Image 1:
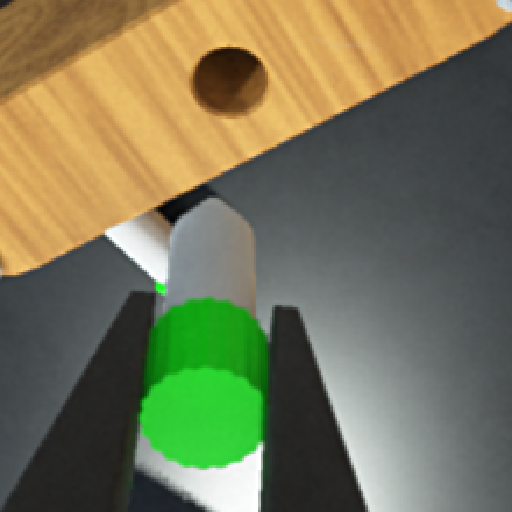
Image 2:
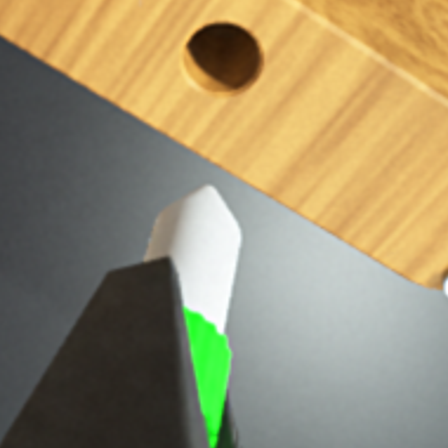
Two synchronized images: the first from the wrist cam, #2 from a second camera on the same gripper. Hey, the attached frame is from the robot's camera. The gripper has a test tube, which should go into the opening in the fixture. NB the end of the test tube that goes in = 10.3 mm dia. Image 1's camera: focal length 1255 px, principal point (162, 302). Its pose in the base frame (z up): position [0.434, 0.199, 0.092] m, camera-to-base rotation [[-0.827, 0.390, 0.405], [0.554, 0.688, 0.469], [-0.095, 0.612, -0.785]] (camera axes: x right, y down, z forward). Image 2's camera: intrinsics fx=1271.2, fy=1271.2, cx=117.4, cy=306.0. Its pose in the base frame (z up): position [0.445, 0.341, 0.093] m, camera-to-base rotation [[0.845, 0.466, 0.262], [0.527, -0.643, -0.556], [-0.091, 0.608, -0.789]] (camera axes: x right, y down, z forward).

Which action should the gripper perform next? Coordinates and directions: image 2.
Swing the test tube's tail end 5° to the right, pivoting on its tip. Shift the test tube 1 mm to the right and 1 mm toward the viewer. Then push it straight in.
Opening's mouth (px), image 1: (230, 81)
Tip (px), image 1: (213, 206)
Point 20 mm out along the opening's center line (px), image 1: (222, 151)
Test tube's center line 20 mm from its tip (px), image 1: (210, 292)
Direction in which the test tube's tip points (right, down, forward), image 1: [0.05, -0.55, 0.84]
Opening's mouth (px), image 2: (221, 59)
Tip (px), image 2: (206, 194)
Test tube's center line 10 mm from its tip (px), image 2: (195, 239)
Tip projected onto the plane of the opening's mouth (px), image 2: (215, 63)
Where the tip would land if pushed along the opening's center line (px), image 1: (228, 75)
